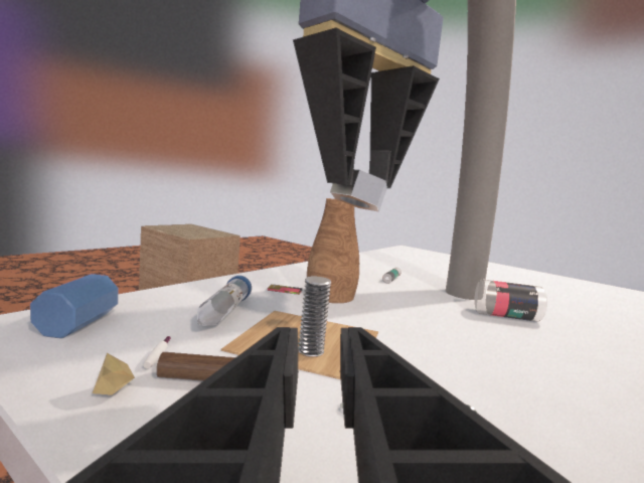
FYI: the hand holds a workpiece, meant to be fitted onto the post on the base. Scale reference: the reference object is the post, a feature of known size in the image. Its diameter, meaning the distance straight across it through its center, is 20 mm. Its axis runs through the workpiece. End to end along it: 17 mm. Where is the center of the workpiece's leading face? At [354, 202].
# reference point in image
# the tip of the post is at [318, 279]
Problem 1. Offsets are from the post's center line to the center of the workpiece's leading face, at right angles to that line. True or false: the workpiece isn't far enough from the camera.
True

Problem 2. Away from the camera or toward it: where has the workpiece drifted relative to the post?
Toward it

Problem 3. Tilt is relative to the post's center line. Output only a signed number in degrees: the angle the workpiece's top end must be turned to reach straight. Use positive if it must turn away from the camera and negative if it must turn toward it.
-13

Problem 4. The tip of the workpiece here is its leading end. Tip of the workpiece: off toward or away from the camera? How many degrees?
Toward, 13°

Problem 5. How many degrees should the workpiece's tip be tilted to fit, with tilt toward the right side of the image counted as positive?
13°

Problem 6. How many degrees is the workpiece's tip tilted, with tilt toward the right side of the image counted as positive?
-13°

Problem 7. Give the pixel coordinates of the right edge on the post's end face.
[330, 280]

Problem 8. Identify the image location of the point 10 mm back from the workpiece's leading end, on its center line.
[359, 188]

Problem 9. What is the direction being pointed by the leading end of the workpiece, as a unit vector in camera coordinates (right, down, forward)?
[-0.33, 0.94, -0.06]

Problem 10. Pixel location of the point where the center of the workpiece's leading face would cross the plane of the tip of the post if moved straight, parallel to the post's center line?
[345, 289]
